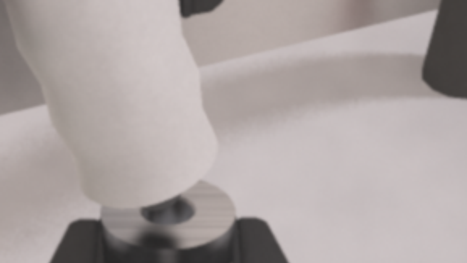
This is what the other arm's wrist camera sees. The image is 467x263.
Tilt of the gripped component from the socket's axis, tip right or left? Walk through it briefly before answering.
Tip at (159, 195)
20 mm back along its center line: (116, 75)
If it were straight, that would be at (157, 60)
The difference has a component of 40.2 px left
At about 8.0 px/mm, that's 40.2 / 8.0 = 5.0 mm
Its back end leans asin(5.0 / 20) = 14° that way, so its tip points right
Final answer: Right

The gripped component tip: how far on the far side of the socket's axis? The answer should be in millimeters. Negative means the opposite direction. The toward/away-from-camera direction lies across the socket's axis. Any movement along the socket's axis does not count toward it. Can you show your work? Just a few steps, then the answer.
Tip at (159, 195), socket at (167, 209)
Gap along the axis ≈ 3.6 mm
Pushed straight in, it lands at (159, 216)
Its miss has a component of 6.8 px towards the camera
Scale that way ≈ 3.75 px/mm
Offset = 6.8 / 3.75 = 1.8 mm
Final answer: -1.8

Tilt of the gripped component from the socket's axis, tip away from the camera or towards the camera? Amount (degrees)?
Away, 8 degrees

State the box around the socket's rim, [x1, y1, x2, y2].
[142, 196, 193, 223]

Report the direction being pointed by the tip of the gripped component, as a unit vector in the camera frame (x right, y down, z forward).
[0.27, 0.73, 0.63]

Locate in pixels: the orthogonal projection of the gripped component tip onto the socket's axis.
(167, 188)
